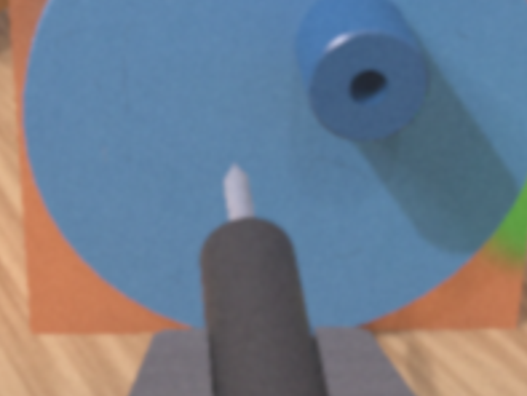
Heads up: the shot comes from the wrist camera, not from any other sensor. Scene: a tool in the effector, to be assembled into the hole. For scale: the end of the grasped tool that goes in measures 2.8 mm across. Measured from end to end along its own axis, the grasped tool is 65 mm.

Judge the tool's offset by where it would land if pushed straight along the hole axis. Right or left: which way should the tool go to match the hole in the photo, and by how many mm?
Right, 17.9 mm

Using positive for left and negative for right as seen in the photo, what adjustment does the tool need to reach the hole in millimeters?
-17.9 mm

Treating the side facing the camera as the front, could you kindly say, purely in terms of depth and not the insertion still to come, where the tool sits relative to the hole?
Behind it
